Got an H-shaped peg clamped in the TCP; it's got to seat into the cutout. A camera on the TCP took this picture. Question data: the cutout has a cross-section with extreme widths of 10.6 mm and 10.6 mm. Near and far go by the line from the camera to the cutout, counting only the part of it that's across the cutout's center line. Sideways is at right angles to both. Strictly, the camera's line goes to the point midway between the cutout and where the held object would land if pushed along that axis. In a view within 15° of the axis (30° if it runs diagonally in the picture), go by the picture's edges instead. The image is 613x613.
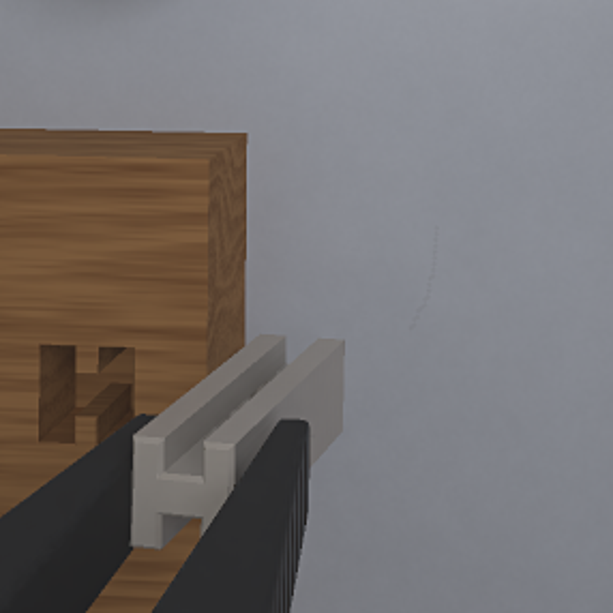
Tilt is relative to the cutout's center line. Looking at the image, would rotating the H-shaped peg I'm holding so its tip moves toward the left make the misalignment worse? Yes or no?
No

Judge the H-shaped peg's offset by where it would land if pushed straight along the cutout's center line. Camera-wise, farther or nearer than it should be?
Nearer

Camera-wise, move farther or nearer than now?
Farther

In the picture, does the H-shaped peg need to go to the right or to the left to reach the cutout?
It needs to go to the left.

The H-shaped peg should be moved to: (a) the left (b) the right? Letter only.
a
